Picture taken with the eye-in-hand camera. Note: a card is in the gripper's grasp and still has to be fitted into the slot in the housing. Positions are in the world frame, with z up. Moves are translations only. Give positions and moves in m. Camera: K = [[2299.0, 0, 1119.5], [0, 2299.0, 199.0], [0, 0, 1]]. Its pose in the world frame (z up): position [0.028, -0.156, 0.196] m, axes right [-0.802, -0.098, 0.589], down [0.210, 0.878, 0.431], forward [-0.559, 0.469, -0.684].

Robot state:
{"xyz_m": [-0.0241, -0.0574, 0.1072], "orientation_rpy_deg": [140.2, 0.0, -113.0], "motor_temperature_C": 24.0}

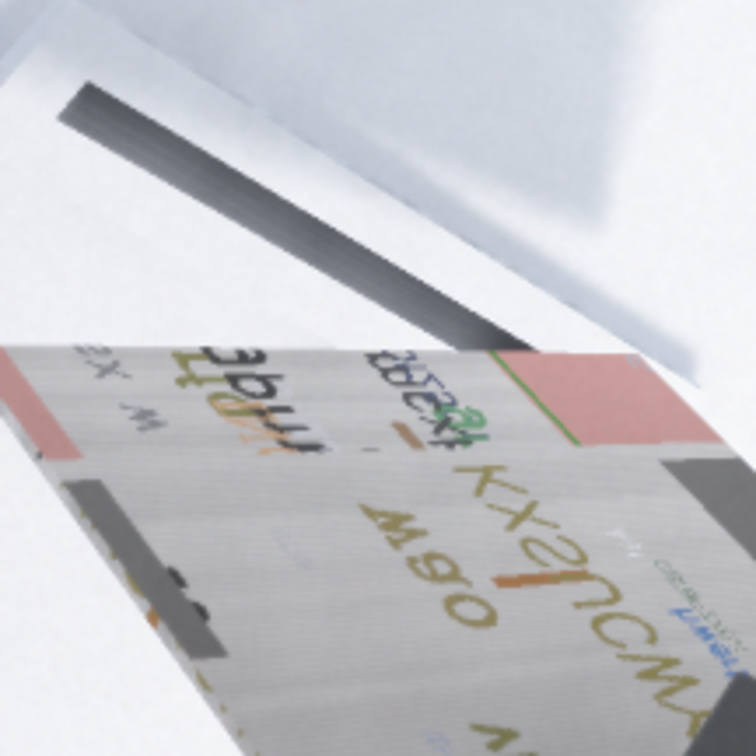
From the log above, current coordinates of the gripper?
[-0.0241, -0.0574, 0.1072]
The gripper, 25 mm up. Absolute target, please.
[-0.0241, -0.0574, 0.1322]
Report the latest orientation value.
[140.2, 0.0, -113.0]
